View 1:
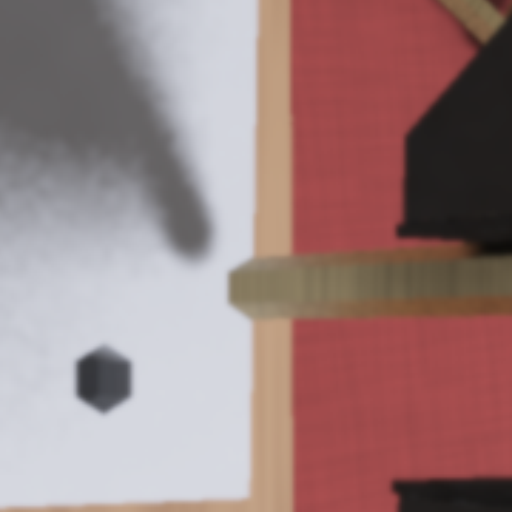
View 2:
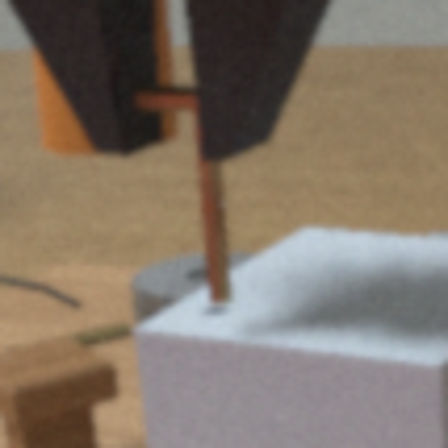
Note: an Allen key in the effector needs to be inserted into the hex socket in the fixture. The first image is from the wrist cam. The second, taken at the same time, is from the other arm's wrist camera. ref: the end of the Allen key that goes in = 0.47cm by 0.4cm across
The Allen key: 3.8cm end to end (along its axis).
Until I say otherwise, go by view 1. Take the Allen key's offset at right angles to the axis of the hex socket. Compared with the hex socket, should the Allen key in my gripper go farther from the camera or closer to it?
It should go closer to the camera.
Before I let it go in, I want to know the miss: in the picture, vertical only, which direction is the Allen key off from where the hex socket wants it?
Up
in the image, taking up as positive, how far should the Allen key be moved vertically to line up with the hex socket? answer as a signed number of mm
-6.7 mm
